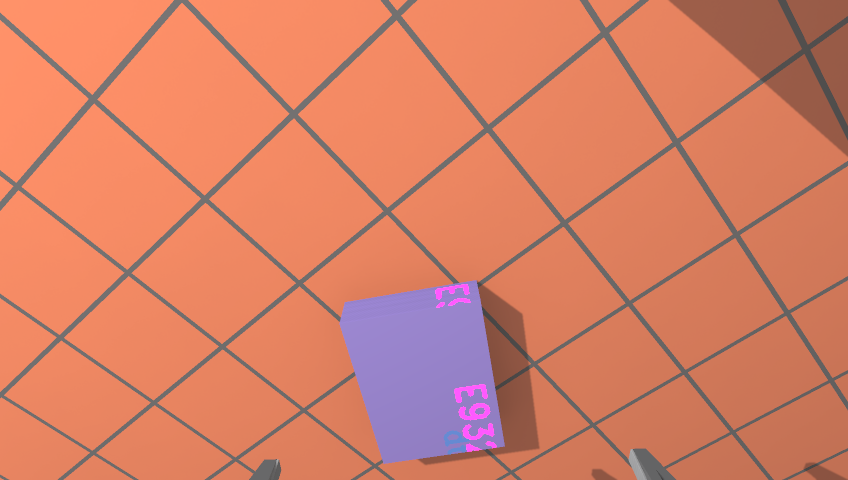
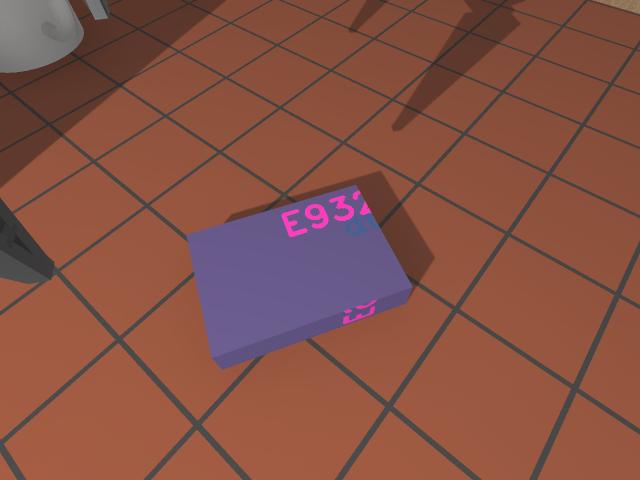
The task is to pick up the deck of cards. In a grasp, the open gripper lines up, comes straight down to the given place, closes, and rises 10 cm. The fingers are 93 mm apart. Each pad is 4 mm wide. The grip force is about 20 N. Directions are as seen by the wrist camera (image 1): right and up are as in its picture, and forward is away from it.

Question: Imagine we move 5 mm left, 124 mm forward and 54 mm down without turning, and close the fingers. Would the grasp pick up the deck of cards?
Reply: No.
